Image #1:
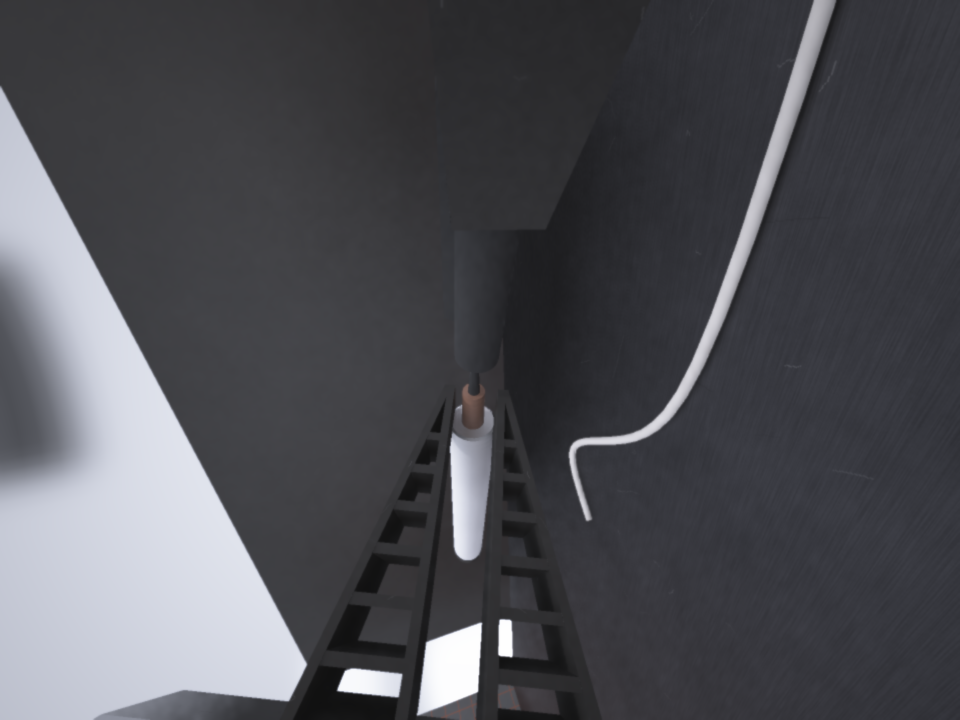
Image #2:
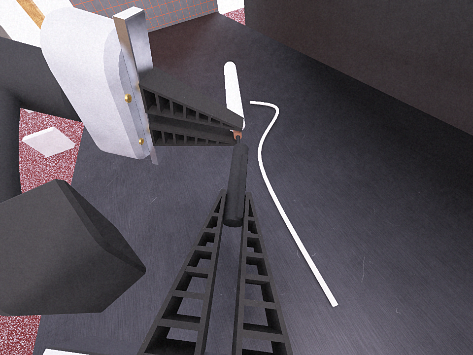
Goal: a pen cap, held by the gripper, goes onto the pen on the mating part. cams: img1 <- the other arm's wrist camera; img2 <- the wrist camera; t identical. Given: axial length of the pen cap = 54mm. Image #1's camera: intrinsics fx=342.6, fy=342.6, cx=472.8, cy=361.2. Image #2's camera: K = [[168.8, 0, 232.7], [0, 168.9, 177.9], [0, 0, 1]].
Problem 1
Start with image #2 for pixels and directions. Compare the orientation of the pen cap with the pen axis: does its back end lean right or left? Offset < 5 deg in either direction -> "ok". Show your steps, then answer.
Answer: Leading end at (240, 148)
50 mm back along its center line: (233, 215)
If it were straight, that would be at (249, 215)
The difference has a component of 15.6 px left
At about 1.91 px/mm, that's 15.6 / 1.91 = 8.2 mm
Its back end leans asin(8.2 / 50) = 9° that way, so its leading end points right
Answer: Left
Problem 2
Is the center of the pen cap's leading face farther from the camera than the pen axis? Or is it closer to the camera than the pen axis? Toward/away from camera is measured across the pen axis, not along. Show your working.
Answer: Image #2: leading end at (240, 148), pen at (238, 144)
Image #1: leading end at (476, 355), pen at (474, 368)
Let g be the gap along the axis, d the offset away from image #2's camera, and s the offset to the right in image #2
s ≈ 1.2 mm
In image #2 it looks 2.6 mm out along the axis: 0.69 g + 0.73 d - 0.01 s = 2.6
In image #1 it looks 0.4 mm across the axis (right is positive): 0.96 d - 0.28 s = 0.4
Solving: g = 3.0 mm, d = 0.8 mm
Answer: Farther
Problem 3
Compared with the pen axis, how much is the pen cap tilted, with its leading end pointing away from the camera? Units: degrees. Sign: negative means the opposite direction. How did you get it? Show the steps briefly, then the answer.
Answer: Leading end at (240, 148)
50 mm back along its center line: (233, 215)
If it were straight, that would be at (249, 215)
The difference has a component of 0.9 px closer to the camera
At about 0.77 px/mm, that's 0.9 / 0.77 = 1.2 mm
Its back end leans asin(1.2 / 50) = 1° that way, so its leading end points farther from the camera
Answer: 1
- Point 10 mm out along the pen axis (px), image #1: (475, 336)
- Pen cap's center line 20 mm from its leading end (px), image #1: (482, 292)
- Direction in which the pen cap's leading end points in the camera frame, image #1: [-0.04, 0.59, 0.80]
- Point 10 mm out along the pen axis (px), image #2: (240, 155)
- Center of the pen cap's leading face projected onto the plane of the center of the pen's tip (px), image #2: (240, 145)
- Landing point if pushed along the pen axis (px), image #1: (476, 364)
